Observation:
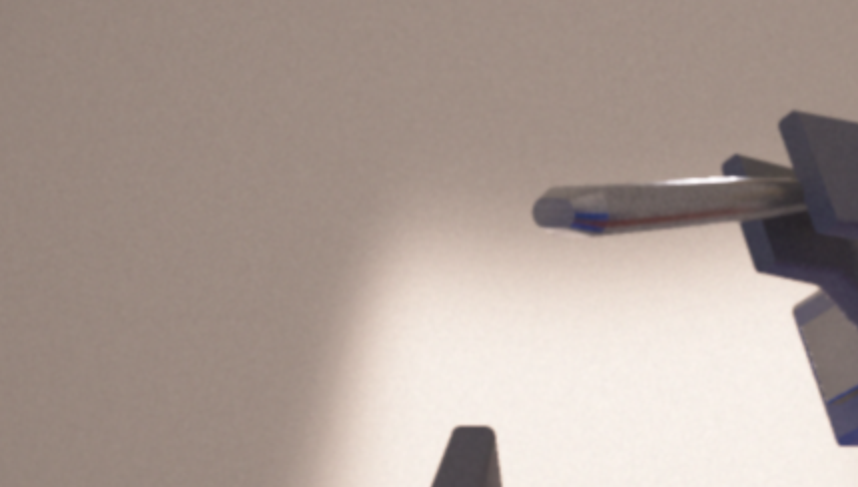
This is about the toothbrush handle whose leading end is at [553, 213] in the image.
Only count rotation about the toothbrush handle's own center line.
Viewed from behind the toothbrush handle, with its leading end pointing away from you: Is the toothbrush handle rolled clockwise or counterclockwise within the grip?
Counterclockwise

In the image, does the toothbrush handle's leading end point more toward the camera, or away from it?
Toward

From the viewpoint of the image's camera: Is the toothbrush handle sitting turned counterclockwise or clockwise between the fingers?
Clockwise
